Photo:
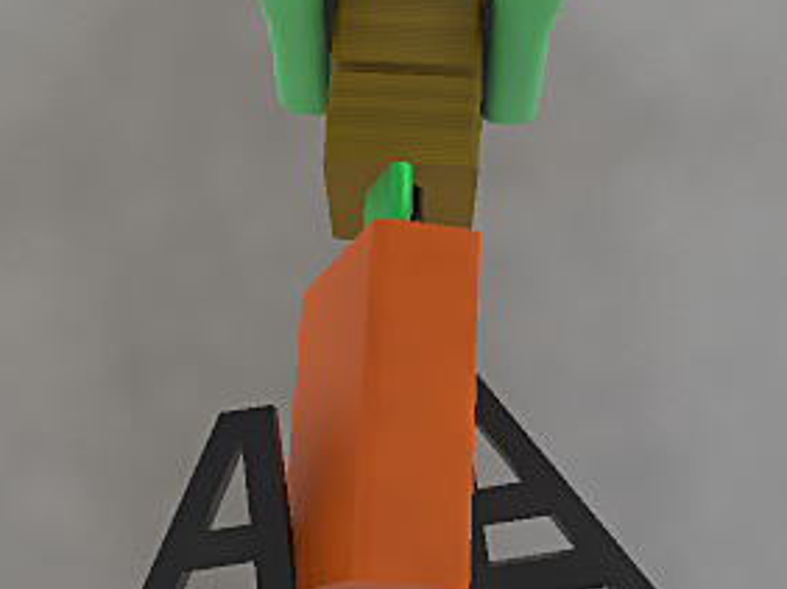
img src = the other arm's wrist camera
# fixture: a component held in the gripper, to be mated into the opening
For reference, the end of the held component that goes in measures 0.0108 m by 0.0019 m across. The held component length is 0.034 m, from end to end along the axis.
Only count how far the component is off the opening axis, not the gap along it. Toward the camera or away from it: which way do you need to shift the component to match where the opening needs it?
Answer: Away
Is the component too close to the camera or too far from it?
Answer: Too close
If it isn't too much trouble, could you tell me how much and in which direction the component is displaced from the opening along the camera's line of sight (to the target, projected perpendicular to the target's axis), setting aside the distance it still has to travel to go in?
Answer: 15.3 mm toward the camera
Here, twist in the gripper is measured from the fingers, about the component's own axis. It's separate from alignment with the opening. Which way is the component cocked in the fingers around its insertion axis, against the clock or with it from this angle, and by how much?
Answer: With the clock, 16°
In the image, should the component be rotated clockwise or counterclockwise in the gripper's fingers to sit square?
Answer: counterclockwise
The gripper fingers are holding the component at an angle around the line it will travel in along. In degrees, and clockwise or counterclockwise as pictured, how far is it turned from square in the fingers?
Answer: 16 degrees, clockwise
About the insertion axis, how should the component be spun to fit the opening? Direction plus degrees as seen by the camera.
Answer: CCW 16°
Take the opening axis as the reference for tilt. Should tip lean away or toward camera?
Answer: away
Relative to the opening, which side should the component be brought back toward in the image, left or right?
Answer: Right
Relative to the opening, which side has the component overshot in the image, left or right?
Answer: Left
